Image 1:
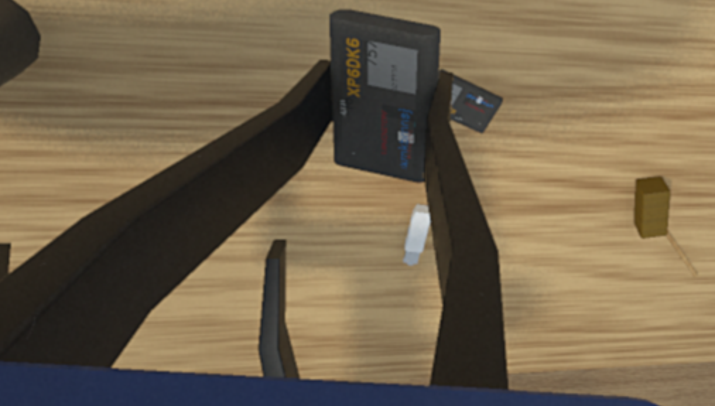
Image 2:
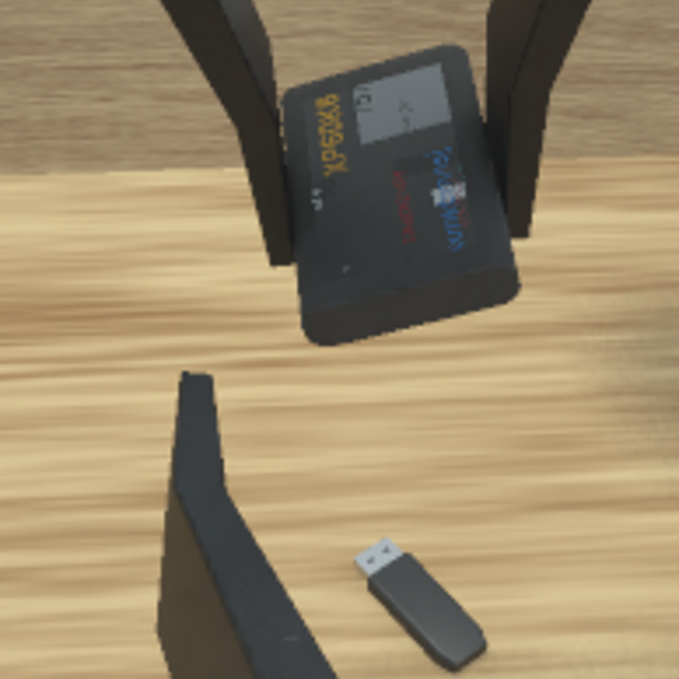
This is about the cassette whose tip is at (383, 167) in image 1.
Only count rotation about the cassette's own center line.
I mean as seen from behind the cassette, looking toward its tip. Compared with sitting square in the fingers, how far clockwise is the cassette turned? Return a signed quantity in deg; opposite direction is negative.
+11.7
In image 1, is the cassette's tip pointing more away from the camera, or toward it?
away
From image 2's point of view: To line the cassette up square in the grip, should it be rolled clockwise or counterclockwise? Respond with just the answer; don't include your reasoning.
clockwise
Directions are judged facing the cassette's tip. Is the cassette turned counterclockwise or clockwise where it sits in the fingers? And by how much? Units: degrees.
11.7° counterclockwise
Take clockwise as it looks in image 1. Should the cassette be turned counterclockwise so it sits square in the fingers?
yes
